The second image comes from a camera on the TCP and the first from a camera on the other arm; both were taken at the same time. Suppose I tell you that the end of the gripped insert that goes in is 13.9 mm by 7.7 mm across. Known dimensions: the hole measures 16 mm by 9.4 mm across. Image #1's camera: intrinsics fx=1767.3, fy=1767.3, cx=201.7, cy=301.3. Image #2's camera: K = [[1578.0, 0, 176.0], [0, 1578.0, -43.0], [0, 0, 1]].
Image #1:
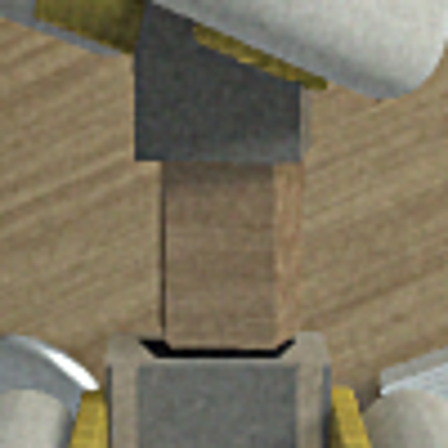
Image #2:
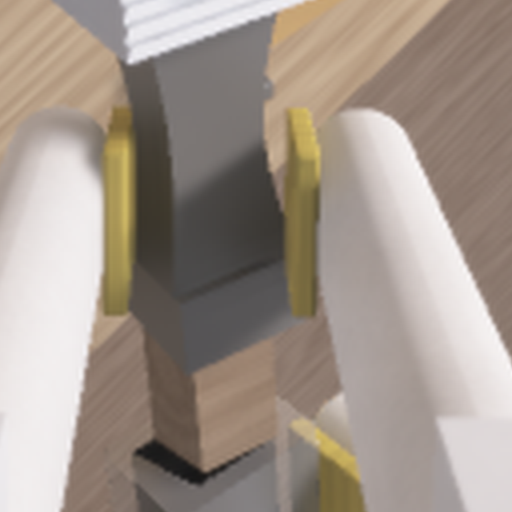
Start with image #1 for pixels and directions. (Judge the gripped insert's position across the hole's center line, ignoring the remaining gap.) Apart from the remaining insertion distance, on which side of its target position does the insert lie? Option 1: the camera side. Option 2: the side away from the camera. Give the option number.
1
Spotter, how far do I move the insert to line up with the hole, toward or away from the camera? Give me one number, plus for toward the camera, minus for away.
-1.5 mm
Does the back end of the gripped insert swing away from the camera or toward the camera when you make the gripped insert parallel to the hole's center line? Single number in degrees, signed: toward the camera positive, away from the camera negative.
0
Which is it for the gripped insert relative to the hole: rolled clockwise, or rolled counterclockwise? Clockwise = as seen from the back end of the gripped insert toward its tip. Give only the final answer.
clockwise
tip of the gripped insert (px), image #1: (225, 339)
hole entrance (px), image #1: (217, 348)
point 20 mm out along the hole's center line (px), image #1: (217, 139)
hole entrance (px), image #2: (210, 439)
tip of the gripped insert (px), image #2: (223, 435)
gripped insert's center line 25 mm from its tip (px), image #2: (209, 259)
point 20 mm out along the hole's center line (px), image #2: (198, 301)
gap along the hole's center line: 0.12 cm
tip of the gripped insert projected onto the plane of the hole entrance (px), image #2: (224, 443)
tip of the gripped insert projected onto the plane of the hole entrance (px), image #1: (225, 351)
